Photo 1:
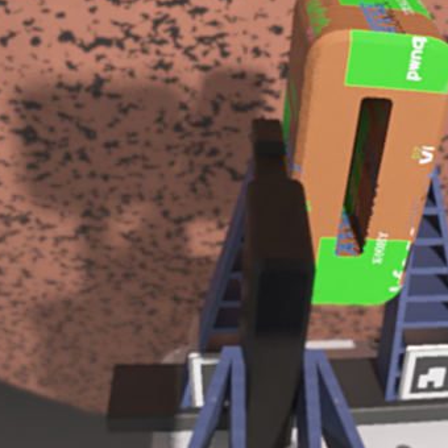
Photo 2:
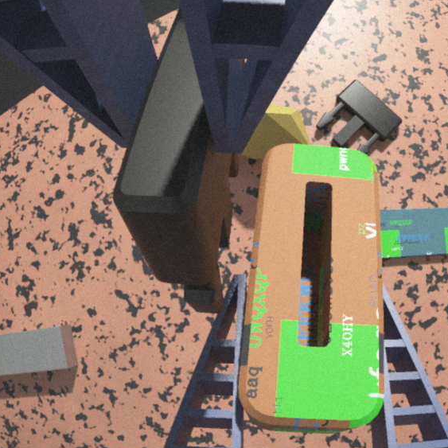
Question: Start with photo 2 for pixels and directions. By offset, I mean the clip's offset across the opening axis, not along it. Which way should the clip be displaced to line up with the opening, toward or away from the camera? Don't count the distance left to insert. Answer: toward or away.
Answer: toward
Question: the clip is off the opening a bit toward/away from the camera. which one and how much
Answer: away, 1.7 mm
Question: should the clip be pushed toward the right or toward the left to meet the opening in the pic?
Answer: toward the right
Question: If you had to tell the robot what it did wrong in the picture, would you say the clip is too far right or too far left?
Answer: I'd say it's too far left.
